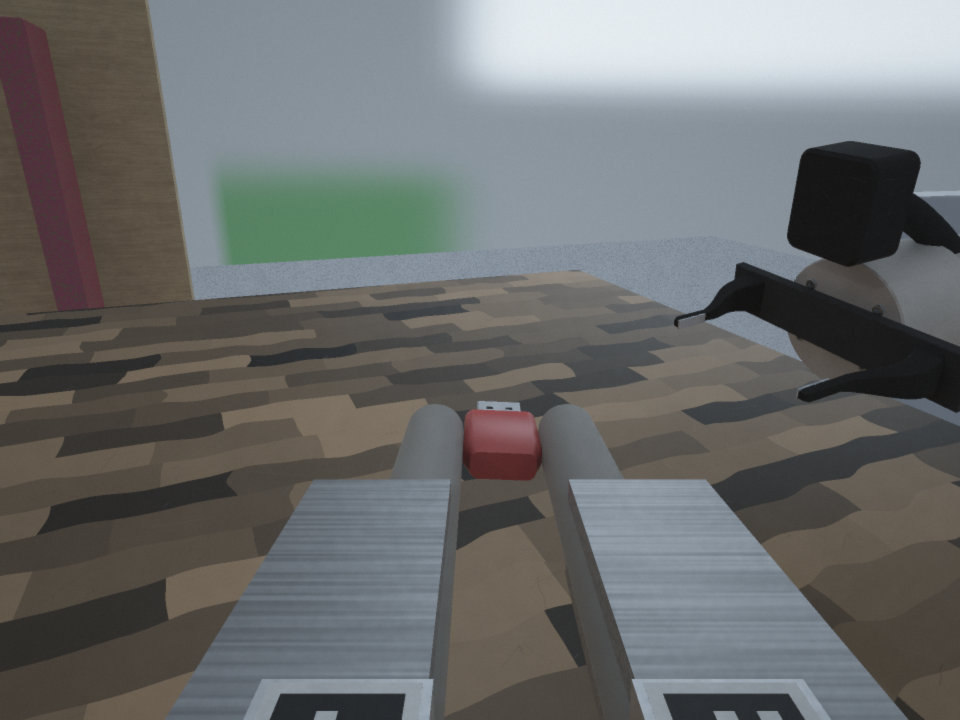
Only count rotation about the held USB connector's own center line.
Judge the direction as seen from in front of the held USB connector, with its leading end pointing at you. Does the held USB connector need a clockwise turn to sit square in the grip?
yes
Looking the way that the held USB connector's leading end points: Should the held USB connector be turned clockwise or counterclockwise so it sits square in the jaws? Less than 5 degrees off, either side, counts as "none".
none
